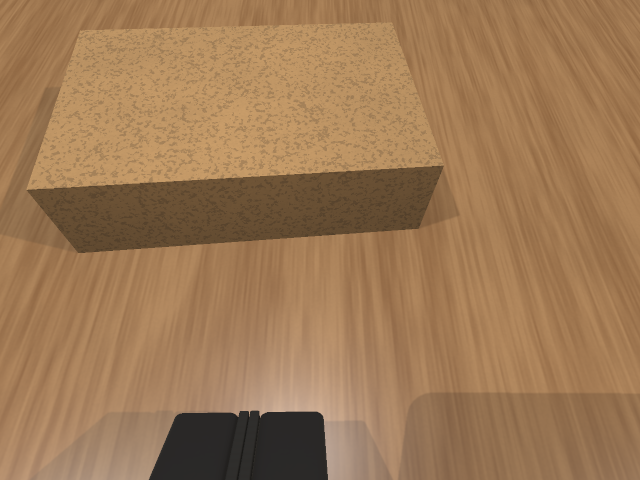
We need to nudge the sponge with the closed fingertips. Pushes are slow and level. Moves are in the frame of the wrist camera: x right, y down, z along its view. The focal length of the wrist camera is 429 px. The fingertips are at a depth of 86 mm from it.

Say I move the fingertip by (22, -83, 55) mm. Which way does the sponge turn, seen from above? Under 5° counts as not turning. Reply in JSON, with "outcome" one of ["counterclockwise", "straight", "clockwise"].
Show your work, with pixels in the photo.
The push goes from (251, 446) to (344, 115).
In the photo, it goes mostly up.
The center of mass is at (247, 128). Projected to the push's height, it's at (246, 117).
The push's line passes right of the center of mass.
Pushing up, right of the center of mass, turns it counterclockwise.
Answer: {"outcome": "counterclockwise"}
